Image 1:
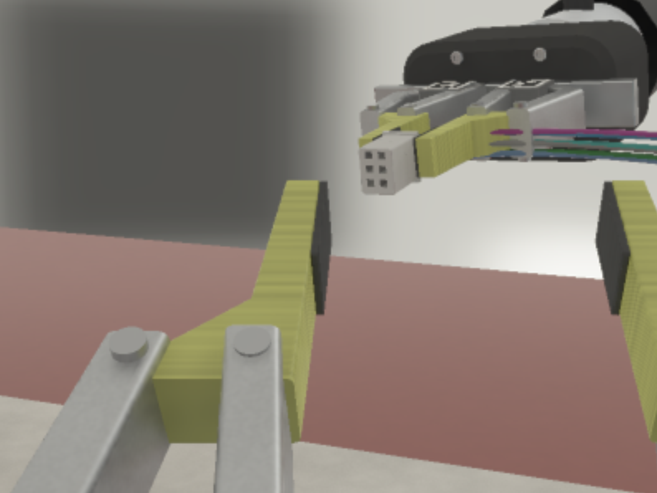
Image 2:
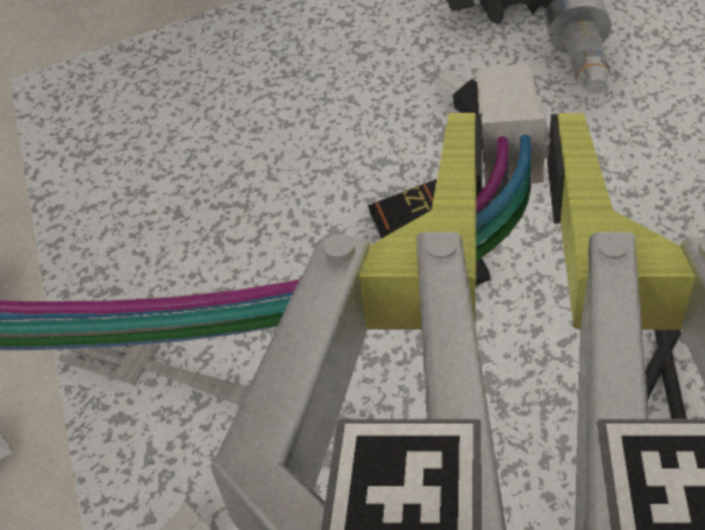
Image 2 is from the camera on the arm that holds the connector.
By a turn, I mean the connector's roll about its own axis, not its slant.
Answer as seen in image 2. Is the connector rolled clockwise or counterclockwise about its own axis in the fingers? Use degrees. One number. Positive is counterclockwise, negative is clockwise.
2
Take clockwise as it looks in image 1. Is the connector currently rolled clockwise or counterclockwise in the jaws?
clockwise
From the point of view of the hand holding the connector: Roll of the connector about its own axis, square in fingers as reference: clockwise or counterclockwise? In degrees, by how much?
counterclockwise, 2°
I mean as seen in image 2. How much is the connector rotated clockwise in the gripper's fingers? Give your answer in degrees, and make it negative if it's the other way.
-2
